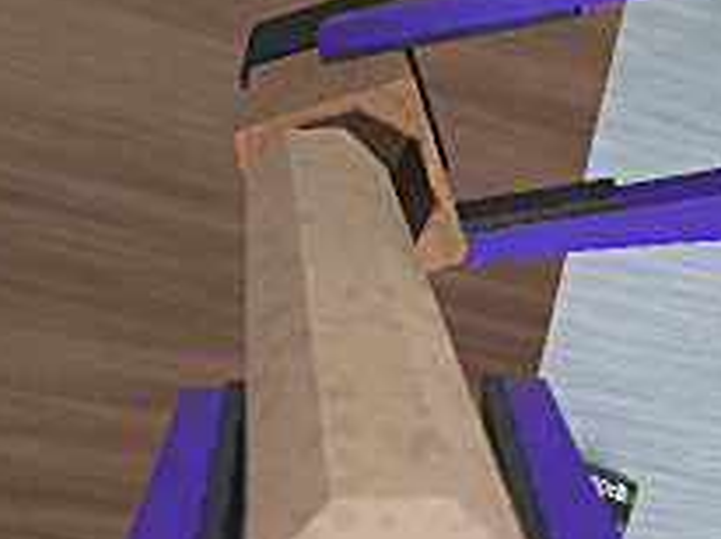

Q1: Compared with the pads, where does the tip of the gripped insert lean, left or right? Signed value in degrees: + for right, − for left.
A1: -4
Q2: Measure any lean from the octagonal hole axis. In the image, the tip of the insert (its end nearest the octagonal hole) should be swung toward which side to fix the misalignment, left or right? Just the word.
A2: right
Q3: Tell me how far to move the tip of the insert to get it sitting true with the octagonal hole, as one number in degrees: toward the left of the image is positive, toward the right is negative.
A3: -3°
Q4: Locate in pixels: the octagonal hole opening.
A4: (350, 196)
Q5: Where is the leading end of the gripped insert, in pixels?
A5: (316, 198)
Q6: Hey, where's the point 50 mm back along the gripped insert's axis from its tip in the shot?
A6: (347, 376)
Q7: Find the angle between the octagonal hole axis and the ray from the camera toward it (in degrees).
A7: 18°
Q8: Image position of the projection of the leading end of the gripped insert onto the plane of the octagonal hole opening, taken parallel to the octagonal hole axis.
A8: (316, 195)
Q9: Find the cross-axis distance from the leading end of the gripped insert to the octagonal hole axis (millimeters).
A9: 4.5 mm
